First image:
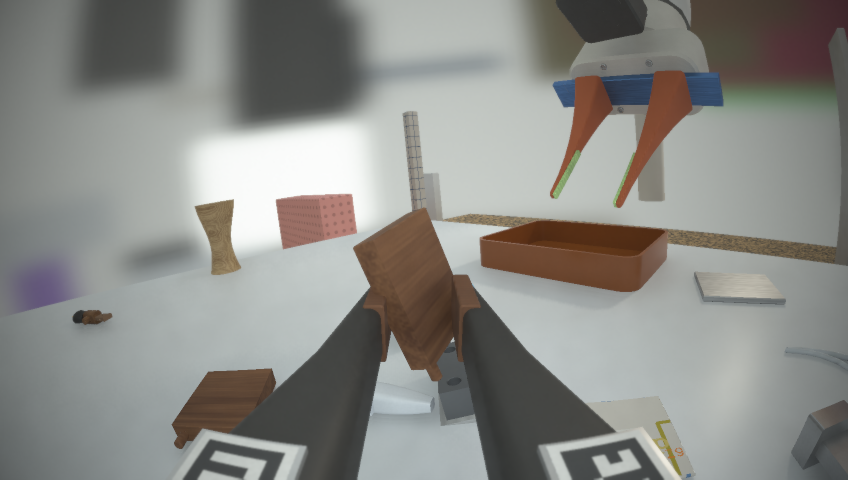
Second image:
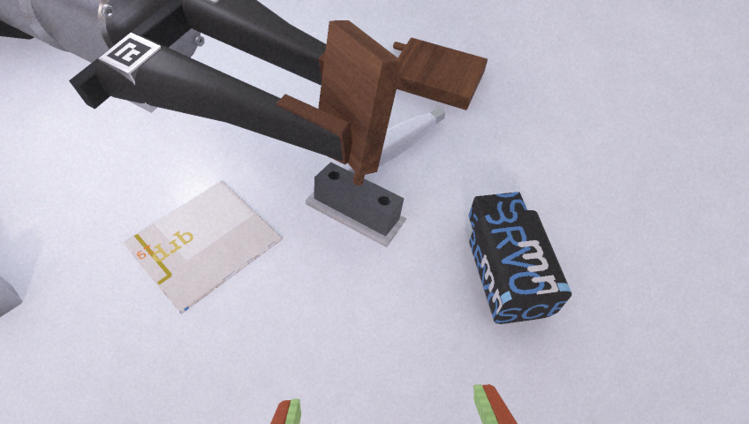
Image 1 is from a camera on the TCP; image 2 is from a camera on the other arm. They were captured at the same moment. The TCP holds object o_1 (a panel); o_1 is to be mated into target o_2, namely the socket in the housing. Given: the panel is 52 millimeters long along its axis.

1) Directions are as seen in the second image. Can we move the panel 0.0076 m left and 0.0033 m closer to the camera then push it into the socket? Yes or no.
No. That move goes the wrong way. Tilt the panel's tail end 3.9° left and 7.1° closer to the camera, pivoting on its tip. Roll it 27.5° counterclockwise, as seen from its tail end. Move the panel 0.0076 m right and 0.0033 m closer to the camera. Then push it straight in.
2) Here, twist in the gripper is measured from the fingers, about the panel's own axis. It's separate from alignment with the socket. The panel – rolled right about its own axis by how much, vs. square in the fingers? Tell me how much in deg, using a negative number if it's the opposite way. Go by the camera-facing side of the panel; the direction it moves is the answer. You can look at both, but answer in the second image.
-27.6
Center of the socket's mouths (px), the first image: (451, 364)
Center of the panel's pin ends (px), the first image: (450, 357)
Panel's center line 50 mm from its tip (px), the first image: (394, 229)
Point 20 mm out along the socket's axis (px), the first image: (439, 319)
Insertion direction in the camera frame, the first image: [0.25, 0.95, 0.19]
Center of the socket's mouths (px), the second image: (359, 187)
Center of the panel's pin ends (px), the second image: (342, 165)
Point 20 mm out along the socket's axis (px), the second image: (363, 149)
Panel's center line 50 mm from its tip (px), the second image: (363, 44)
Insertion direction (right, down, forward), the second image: [-0.11, 0.68, 0.72]
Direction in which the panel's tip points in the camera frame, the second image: [-0.18, 0.76, 0.63]
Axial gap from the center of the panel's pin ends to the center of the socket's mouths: 0.0077 m
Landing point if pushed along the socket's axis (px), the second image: (341, 180)
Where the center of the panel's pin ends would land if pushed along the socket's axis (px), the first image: (455, 375)
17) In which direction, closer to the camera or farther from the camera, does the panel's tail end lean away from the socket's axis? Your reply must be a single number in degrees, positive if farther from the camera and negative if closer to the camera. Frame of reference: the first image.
0.5
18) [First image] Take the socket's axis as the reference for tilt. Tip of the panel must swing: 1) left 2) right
1
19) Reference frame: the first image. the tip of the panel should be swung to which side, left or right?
left
